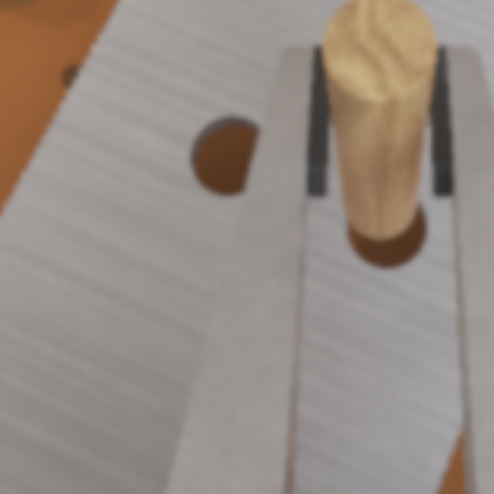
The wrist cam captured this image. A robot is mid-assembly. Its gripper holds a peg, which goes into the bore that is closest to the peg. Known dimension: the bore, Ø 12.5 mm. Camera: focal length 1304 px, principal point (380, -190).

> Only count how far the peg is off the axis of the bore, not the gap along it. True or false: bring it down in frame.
False

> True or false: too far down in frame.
True

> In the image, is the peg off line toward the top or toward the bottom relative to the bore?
Toward the bottom

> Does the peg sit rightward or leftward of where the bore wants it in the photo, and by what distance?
Leftward, 1.0 mm

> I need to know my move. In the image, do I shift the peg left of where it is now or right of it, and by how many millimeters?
Right of it, 1.0 mm
